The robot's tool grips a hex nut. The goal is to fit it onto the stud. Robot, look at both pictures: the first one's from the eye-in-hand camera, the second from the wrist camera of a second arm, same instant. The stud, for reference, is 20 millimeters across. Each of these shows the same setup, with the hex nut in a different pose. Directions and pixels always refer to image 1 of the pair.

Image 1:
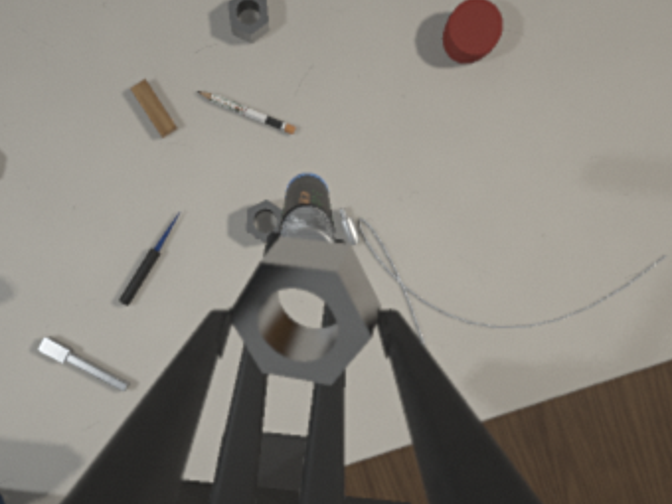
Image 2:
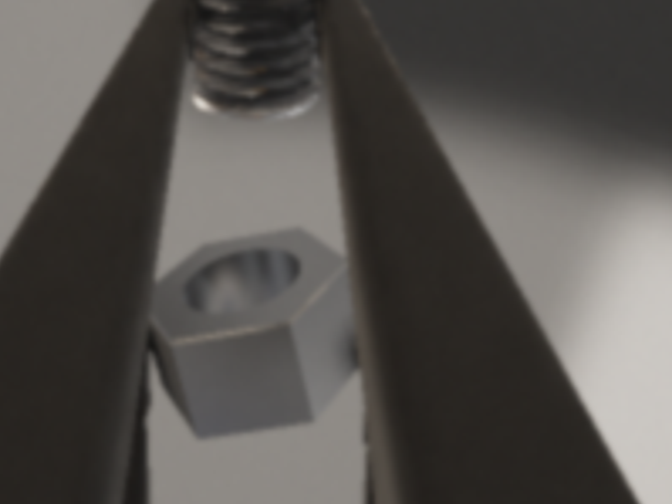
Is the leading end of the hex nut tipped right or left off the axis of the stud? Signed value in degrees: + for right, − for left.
+15
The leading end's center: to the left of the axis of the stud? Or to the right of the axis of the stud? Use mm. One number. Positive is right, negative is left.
+2.0
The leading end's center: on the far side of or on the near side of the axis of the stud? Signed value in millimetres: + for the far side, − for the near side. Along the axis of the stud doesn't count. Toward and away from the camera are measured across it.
+0.1
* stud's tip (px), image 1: (306, 257)

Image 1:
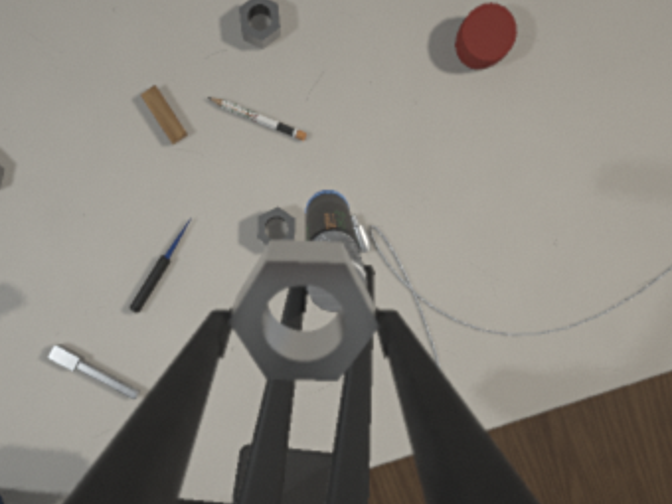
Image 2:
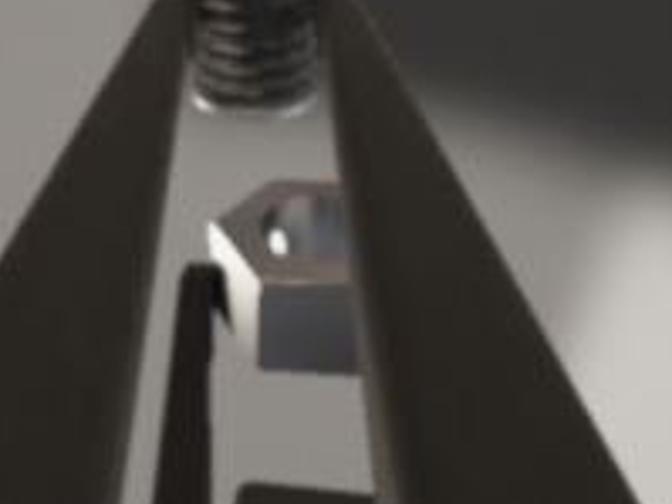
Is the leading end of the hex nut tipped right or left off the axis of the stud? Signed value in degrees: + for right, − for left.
0
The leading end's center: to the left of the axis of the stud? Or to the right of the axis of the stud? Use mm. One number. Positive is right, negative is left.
-9.9
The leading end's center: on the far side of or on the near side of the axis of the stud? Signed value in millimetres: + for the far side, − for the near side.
-7.9
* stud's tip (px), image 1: (337, 286)
